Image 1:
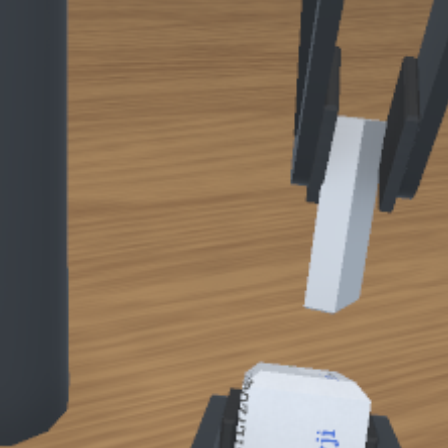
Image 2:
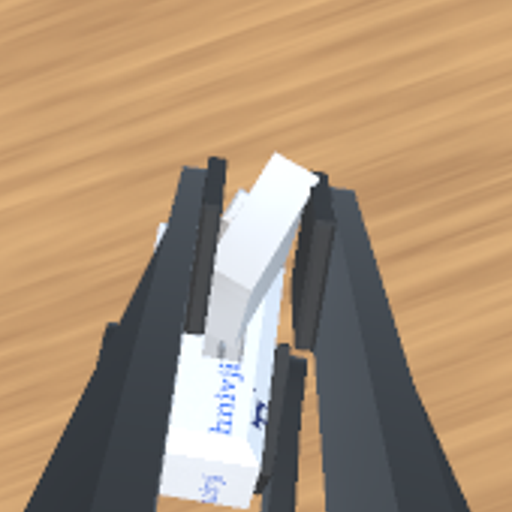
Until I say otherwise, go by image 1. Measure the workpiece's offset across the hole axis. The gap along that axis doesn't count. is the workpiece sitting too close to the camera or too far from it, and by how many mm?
too close to the camera, 3.3 mm
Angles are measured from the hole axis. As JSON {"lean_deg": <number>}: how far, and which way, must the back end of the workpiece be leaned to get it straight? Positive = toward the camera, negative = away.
{"lean_deg": -15}
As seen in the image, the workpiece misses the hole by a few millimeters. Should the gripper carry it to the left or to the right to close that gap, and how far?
To the left, 1.3 mm
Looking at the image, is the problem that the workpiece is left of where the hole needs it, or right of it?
It's right of it.
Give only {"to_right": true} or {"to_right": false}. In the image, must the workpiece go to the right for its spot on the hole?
{"to_right": false}
